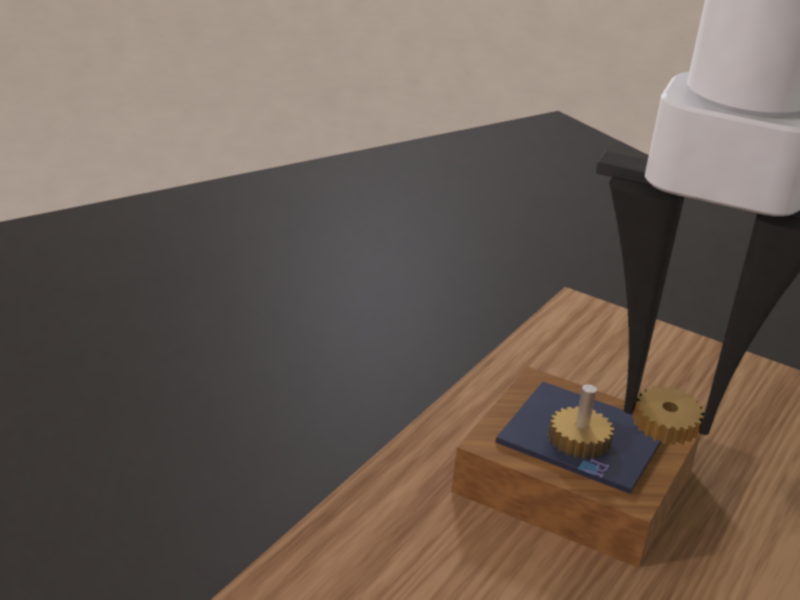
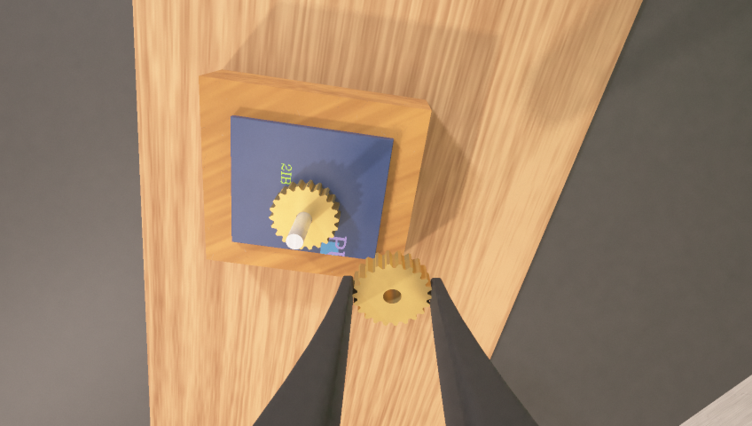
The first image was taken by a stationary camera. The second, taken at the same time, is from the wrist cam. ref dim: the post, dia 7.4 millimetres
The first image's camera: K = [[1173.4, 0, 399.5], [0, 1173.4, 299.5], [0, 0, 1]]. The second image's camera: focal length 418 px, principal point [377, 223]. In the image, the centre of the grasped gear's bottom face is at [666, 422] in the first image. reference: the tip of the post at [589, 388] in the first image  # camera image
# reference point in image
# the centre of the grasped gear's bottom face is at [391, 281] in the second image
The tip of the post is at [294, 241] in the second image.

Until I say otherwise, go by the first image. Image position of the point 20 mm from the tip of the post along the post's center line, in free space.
[596, 355]
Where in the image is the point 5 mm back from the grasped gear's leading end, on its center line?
[668, 414]
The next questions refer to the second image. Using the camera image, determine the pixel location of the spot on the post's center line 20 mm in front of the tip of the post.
[284, 266]
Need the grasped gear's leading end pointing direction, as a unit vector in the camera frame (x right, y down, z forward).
[-0.01, -0.51, 0.86]
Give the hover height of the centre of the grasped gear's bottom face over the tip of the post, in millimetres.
3.7
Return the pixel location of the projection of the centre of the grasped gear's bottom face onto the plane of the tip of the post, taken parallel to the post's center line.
[391, 277]
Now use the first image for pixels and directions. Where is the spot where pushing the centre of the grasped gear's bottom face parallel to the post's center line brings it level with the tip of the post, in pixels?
[664, 428]
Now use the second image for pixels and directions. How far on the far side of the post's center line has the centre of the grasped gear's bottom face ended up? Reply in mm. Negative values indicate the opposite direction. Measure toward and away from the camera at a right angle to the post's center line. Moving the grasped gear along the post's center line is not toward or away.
9.1
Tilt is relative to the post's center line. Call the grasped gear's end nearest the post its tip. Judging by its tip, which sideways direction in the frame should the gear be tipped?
Right
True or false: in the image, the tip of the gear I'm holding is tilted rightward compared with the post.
False
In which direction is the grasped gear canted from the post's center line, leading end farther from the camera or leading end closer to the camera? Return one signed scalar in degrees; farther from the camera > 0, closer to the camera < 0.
-5
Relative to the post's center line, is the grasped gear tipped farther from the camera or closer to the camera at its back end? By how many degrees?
5 deg farther
